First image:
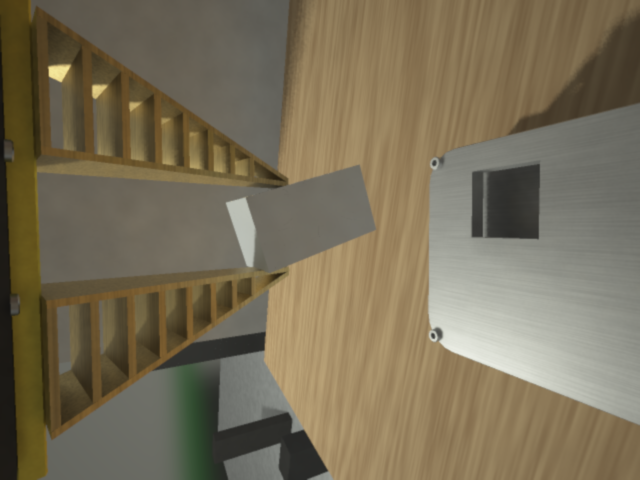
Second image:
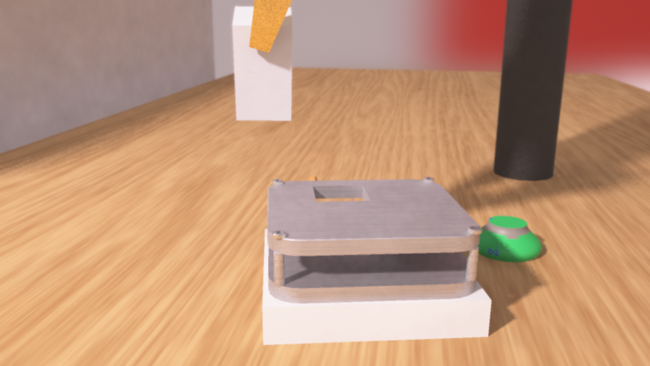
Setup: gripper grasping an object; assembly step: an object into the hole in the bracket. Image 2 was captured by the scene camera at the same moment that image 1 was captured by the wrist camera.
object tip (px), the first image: (349,200)
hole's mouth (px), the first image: (502,202)
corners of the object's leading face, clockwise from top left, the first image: (325,173), (359,164), (376,229), (341,229)
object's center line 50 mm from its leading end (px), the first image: (248,234)
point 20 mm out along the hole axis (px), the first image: (470,200)
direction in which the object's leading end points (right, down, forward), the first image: [0.84, -0.32, 0.44]
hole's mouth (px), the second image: (340,193)
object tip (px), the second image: (264,108)
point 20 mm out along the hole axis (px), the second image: (341,159)
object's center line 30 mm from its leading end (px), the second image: (263,56)
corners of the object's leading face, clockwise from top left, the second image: (238,96), (289,96), (291,120), (236,120)
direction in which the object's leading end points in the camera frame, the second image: [-0.04, 0.83, 0.55]
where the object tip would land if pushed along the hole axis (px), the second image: (265,193)
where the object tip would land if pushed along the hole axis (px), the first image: (427,203)
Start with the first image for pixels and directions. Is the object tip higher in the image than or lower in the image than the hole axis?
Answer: lower
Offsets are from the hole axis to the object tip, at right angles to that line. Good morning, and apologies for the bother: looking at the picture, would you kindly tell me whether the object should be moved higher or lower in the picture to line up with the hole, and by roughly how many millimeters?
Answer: Higher, by 1.7 mm
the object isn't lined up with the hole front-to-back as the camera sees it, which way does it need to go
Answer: forward, toward the camera
